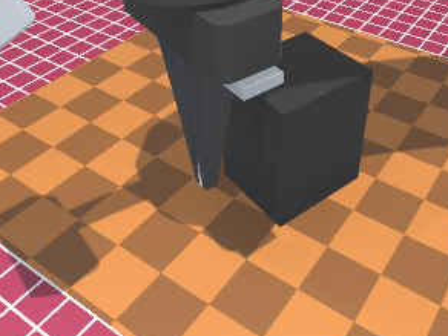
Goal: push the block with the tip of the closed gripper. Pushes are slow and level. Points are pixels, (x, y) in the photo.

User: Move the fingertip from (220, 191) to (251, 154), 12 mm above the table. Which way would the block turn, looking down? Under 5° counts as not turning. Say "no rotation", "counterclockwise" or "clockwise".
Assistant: clockwise
